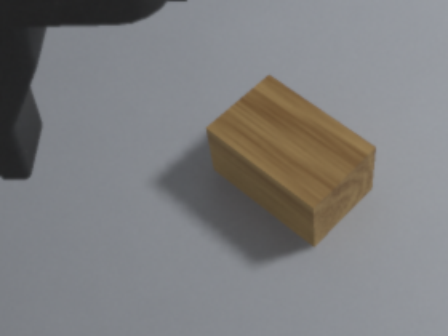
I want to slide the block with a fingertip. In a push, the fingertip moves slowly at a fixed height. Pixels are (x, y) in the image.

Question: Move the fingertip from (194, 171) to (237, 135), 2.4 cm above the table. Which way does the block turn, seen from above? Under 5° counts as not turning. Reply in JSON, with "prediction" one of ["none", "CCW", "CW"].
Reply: {"prediction": "CW"}
